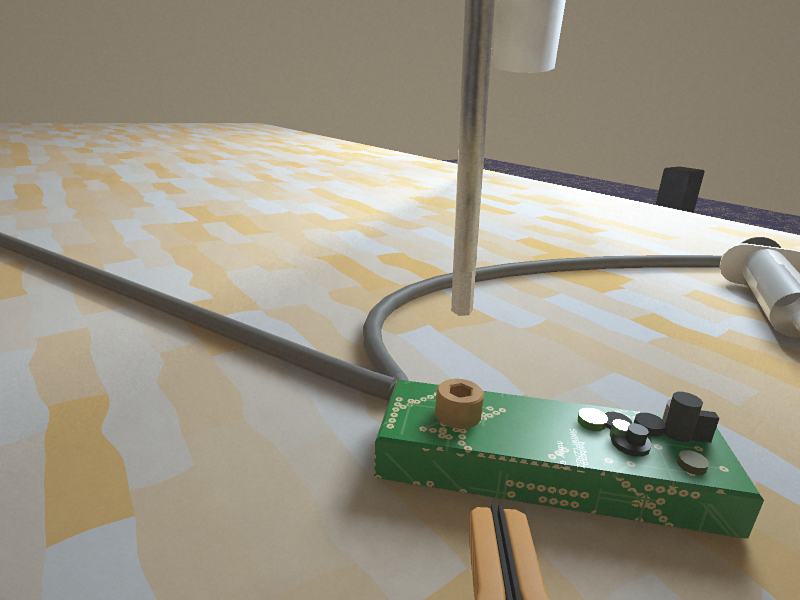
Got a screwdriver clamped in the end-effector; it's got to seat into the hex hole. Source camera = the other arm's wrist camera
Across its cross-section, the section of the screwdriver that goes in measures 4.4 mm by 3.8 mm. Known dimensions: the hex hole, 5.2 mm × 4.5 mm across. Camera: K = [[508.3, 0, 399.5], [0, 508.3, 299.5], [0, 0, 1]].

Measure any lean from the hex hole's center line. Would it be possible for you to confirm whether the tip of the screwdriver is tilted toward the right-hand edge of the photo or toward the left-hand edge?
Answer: It is tilted toward the right-hand edge.

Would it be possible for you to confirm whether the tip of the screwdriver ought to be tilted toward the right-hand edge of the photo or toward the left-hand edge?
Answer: It ought to be tilted toward the left-hand edge.

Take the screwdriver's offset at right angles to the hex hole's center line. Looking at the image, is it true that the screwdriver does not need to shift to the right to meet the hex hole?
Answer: No

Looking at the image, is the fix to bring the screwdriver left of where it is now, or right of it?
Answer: The fix is to bring it right.

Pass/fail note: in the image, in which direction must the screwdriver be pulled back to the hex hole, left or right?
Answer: Right

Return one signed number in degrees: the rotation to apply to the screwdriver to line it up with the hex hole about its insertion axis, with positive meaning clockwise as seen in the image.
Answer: -15.2

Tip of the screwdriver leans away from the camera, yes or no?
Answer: Yes
